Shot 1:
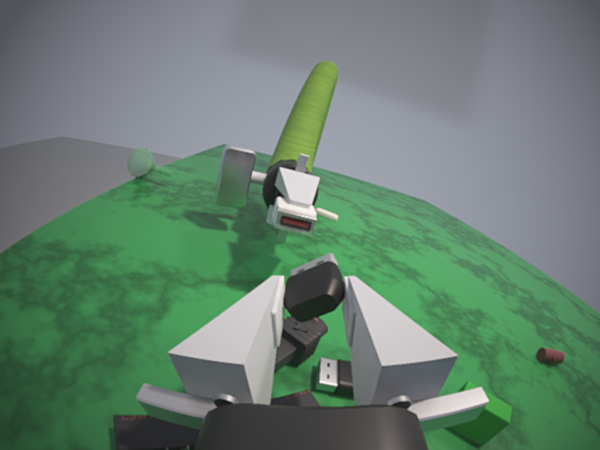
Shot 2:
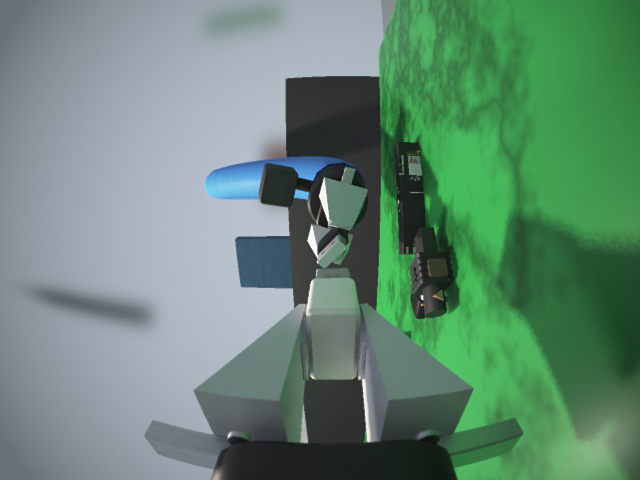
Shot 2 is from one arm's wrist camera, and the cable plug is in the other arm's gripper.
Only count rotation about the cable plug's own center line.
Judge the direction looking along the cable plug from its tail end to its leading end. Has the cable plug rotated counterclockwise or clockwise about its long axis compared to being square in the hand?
counterclockwise
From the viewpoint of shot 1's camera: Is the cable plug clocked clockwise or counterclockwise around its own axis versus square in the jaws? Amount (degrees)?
counterclockwise, 27°
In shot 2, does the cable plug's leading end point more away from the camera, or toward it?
toward
